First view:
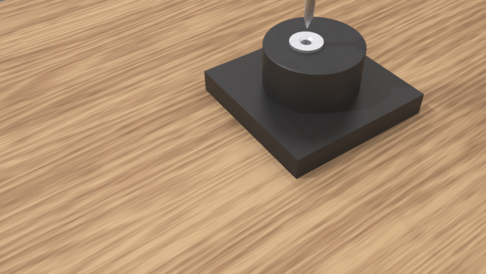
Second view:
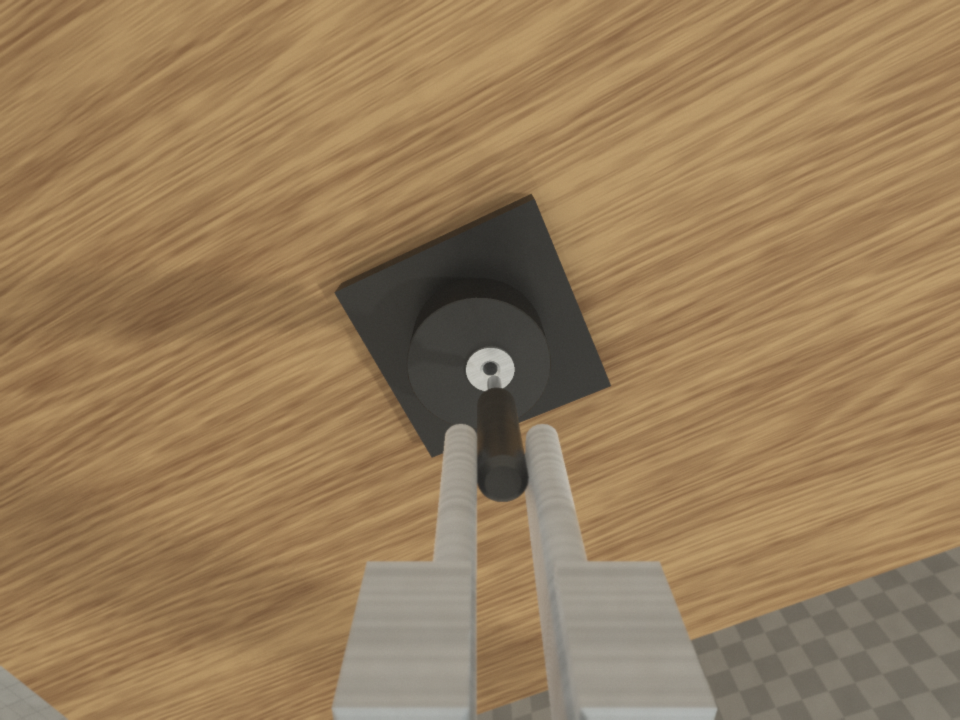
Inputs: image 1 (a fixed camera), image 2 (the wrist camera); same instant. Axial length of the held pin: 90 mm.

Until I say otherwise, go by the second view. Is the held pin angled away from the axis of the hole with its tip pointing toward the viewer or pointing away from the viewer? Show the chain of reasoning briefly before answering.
Tip at (493, 376)
50 mm back along its center line: (497, 422)
If it were straight, that would be at (499, 443)
The difference has a component of 19.9 px toward the viewer
At about 2.68 px/mm, that's 19.9 / 2.68 = 7.4 mm
Its tail end leans asin(7.4 / 50) = 9° that way, so its tip points away from the viewer
Final answer: away

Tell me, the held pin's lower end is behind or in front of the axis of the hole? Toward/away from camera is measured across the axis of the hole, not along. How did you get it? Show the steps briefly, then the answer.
The second view: tip at (493, 376), hole at (490, 370)
The first view: tip at (306, 27), hole at (306, 40)
Let g be the gap along the axis, d the offset away from the second view's camera, and s the offset to the right in the second view
s ≈ 1.2 mm
In the second view it looks 2.5 mm out along the axis: 0.43 g + 0.9 d - 0.01 s = 2.5
In the first view it looks 7.5 mm out along the axis: 0.84 g + 0.51 d - 0.19 s = 7.5
Solving: g = 10.6 mm, d = -2.3 mm
Final answer: in front
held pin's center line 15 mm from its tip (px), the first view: (309, 6)
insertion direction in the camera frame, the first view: [0.01, 0.73, 0.69]
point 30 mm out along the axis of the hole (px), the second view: (492, 404)
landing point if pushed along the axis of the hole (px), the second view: (492, 365)
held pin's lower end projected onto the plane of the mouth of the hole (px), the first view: (305, 43)
